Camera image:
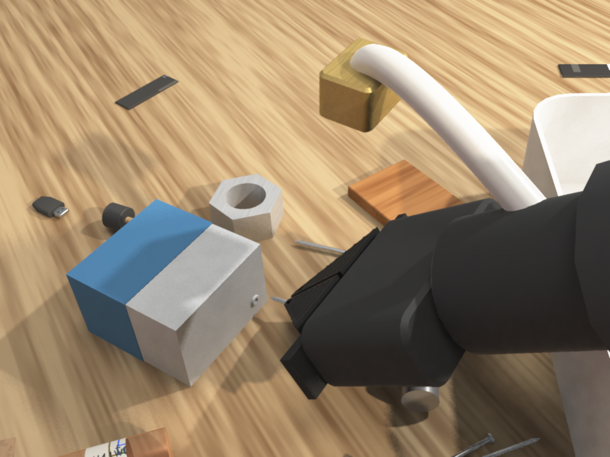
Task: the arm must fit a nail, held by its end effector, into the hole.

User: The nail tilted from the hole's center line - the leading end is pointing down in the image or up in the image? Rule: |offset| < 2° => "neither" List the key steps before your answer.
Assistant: Leading end at x=269, y=297
10 mm back along its center line: x=285, y=301
If it were straight, that would be at x=285, y=304
The difference has a component of 2.1 px up in the image
At about 1.91 px/mm, that's 2.1 / 1.91 = 1.1 mm
Its tail end leans asin(1.1 / 10) = 6° that way, so its leading end points down in the image
Answer: Down
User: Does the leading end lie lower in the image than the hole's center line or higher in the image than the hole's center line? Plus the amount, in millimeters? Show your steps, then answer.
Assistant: Leading end at x=269, y=297, hole at x=256, y=300
Gap along the axis ≈ 4.8 mm
Pushed straight in, it lands at x=262, y=293
Its miss has a component of 8.7 px up in the image
Scale that way ≈ 1.89 px/mm
Offset = 8.7 / 1.89 = 4.6 mm
Answer: 4.6 mm higher
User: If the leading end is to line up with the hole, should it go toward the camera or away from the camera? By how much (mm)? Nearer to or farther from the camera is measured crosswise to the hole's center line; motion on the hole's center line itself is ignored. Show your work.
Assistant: Leading end at x=269, y=297, hole at x=256, y=300
Gap along the axis ≈ 4.8 mm
Pushed straight in, it lands at x=262, y=293
Its miss has a component of 2.9 px away from the camera
Scale that way ≈ 0.85 px/mm
Offset = 2.9 / 0.85 = 3.4 mm
Answer: 3.4 mm toward
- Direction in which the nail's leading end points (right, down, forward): [-0.83, -0.20, 0.53]
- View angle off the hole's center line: 63°
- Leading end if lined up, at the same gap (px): x=263, y=304
